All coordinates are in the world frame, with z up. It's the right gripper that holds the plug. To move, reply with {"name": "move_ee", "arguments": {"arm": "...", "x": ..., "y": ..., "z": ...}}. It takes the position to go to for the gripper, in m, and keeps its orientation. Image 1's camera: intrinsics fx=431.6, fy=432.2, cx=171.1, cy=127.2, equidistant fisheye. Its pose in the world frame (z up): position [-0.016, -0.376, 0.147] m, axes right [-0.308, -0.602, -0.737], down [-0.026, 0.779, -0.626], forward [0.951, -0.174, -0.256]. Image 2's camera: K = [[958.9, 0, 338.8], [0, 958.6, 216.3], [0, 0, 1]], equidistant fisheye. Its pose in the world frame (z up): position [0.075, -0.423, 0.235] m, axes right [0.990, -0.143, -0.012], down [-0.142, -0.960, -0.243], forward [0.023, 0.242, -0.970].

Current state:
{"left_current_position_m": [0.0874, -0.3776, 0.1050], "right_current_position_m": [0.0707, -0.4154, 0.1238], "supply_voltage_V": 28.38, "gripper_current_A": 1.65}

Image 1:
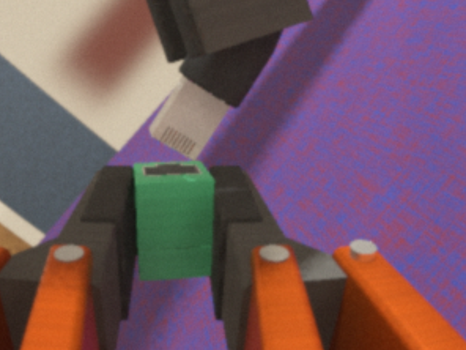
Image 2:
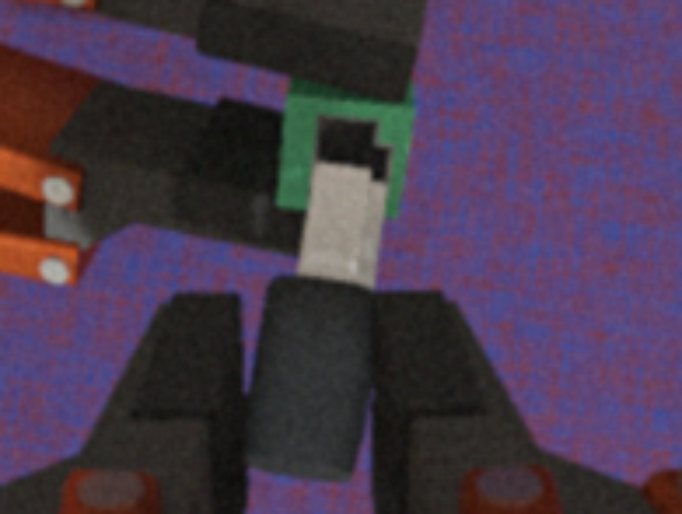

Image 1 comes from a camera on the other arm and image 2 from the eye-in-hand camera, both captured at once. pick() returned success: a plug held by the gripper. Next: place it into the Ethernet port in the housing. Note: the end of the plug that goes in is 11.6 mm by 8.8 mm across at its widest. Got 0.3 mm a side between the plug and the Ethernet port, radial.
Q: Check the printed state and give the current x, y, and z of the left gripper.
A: [0.0874, -0.3776, 0.1050]

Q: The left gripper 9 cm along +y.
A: {"name": "move_ee", "arguments": {"arm": "left", "x": 0.0874, "y": -0.2876, "z": 0.1050}}
